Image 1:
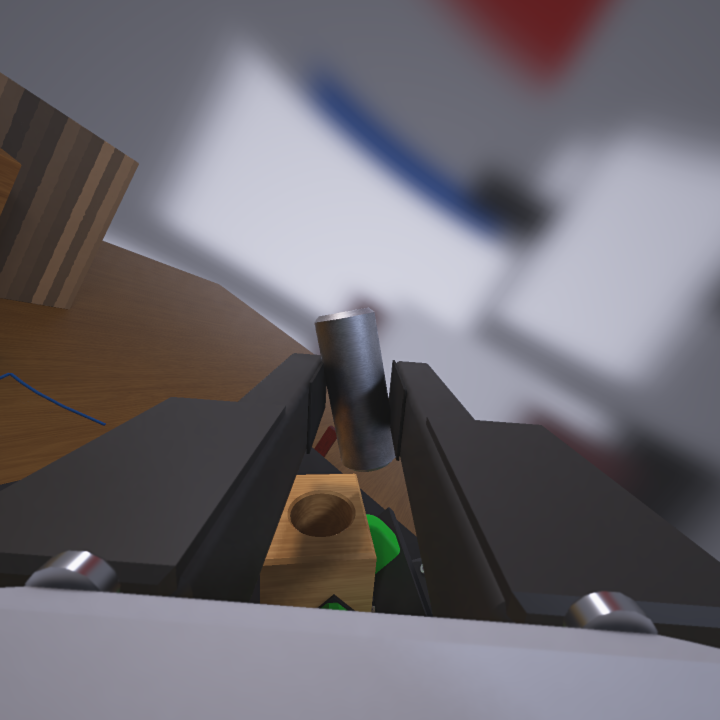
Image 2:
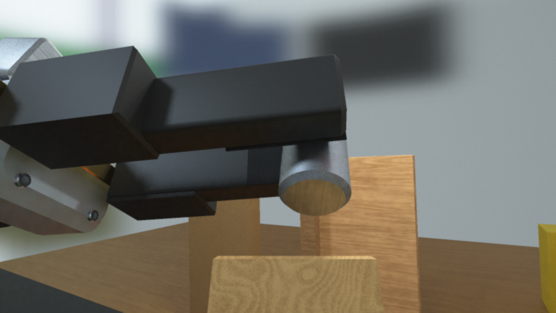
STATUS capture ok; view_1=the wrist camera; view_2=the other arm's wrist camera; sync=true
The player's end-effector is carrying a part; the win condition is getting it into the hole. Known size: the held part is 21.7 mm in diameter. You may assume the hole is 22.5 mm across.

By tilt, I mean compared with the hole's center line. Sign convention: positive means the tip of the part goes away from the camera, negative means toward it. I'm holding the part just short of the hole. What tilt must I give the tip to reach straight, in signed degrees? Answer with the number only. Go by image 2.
14
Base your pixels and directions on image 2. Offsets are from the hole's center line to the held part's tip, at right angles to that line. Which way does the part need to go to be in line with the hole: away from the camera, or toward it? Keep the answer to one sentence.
It needs to go away from the camera.
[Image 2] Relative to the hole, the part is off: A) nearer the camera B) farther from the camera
A
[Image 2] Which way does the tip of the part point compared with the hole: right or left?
Left
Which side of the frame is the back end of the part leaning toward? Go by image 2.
Right
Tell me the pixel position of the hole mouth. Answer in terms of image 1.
(321, 511)
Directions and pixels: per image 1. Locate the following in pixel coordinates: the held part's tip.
(369, 459)
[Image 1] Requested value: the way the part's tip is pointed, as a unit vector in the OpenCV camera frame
[0.17, 0.97, 0.16]
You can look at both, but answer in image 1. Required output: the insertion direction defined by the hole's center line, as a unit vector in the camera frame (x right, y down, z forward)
[-0.07, 0.97, 0.21]
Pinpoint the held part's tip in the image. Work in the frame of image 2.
(314, 198)
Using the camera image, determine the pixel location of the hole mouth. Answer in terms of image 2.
(286, 266)
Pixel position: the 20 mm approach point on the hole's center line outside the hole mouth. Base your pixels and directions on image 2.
(285, 207)
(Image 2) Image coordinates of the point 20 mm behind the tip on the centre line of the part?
(314, 150)
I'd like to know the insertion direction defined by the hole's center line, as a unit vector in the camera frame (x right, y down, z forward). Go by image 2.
[0.00, 0.86, -0.50]
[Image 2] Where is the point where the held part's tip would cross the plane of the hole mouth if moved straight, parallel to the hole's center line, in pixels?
(317, 253)
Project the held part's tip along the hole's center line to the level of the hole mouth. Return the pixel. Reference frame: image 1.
(366, 495)
